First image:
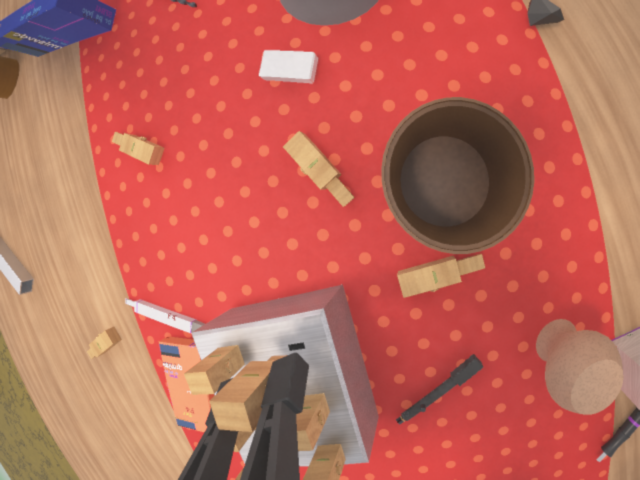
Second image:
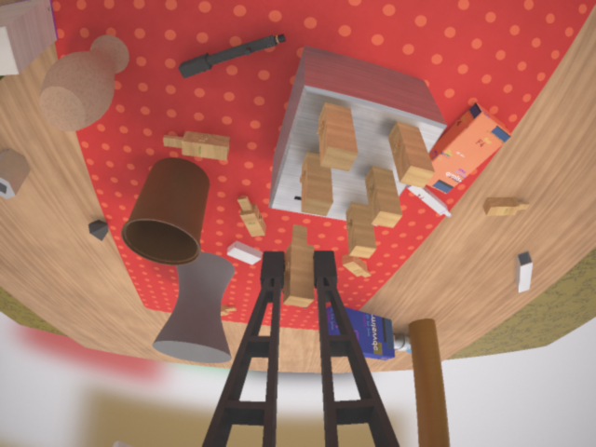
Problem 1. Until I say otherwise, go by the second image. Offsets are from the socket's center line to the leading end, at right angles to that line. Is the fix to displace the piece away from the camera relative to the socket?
No
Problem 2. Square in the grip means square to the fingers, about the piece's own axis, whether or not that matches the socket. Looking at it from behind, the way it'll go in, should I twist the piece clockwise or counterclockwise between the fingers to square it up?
counterclockwise
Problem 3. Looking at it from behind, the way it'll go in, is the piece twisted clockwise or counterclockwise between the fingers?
clockwise
